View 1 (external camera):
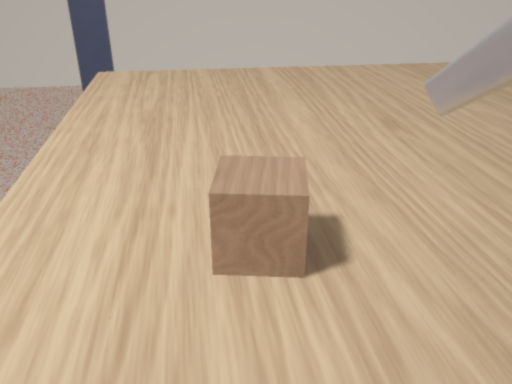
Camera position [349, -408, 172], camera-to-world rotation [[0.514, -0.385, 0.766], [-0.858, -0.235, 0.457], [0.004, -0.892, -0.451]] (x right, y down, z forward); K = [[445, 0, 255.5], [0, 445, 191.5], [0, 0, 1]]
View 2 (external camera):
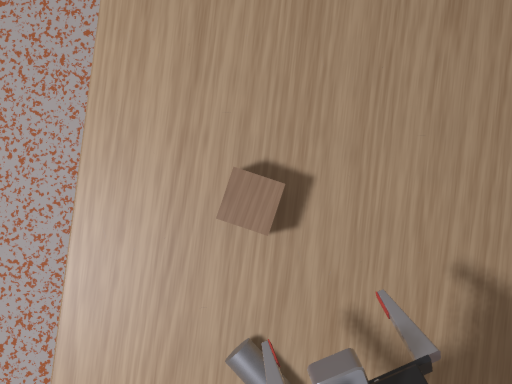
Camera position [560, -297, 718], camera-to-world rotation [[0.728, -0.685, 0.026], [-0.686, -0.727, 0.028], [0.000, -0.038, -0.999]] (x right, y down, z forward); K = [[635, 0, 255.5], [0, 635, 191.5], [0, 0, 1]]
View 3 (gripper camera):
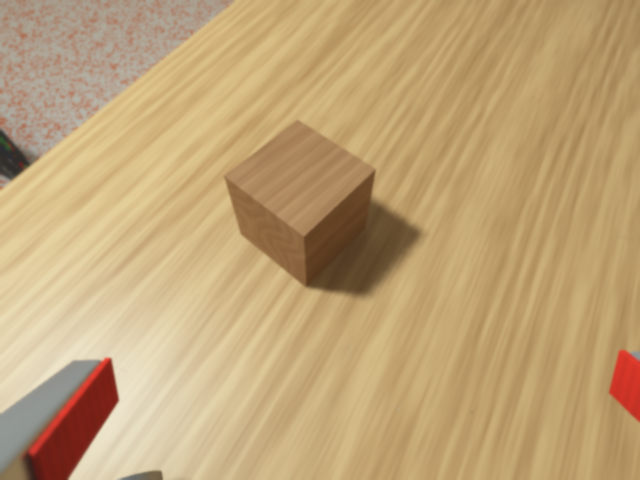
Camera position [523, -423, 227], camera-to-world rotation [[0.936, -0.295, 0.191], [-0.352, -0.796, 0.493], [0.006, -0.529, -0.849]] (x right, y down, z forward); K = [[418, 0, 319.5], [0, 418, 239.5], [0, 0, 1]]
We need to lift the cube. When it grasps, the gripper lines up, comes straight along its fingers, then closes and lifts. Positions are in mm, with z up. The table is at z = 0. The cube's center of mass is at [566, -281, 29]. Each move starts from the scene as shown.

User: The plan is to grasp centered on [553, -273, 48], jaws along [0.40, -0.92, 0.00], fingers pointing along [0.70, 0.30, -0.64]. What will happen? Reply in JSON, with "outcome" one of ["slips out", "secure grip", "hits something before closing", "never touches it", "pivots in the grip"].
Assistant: {"outcome": "secure grip"}

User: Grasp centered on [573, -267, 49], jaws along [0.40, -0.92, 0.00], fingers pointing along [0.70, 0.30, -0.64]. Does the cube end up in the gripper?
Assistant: Yes.

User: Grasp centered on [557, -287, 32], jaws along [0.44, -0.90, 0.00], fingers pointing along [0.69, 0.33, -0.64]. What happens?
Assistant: It's held firmly, and lifts cleanly.

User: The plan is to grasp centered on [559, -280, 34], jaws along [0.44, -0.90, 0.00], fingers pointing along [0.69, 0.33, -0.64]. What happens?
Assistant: It's held firmly, and lifts cleanly.

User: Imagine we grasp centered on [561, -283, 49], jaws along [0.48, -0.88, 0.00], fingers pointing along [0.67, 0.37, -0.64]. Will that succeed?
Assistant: Yes.

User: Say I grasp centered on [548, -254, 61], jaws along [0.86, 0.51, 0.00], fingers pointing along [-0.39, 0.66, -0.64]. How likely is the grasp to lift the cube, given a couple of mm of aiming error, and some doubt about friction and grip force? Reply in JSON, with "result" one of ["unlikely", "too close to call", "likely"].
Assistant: {"result": "too close to call"}

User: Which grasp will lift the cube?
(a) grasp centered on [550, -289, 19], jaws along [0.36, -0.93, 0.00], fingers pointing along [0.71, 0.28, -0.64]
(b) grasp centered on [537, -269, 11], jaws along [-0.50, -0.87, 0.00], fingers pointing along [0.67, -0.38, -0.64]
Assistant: (a)
